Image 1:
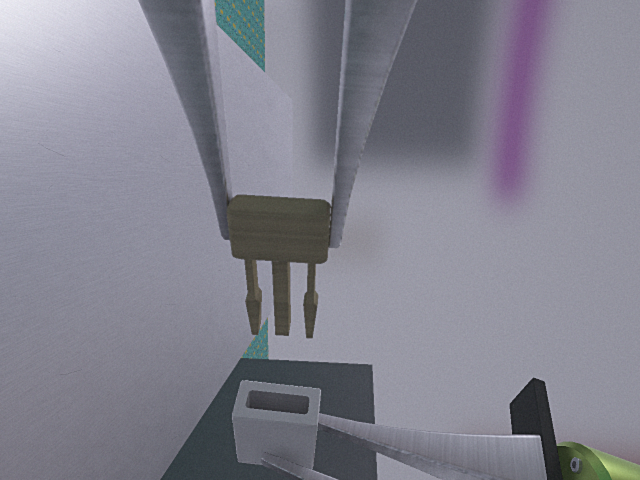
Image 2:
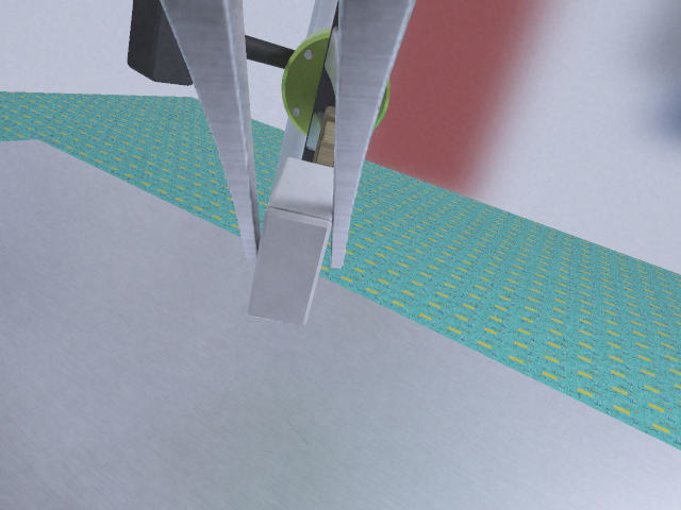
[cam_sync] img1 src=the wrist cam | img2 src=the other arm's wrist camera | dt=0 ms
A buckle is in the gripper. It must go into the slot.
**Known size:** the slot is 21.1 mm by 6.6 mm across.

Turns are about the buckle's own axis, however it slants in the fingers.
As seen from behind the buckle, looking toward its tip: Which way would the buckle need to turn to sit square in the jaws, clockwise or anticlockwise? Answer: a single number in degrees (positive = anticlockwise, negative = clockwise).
-0.5
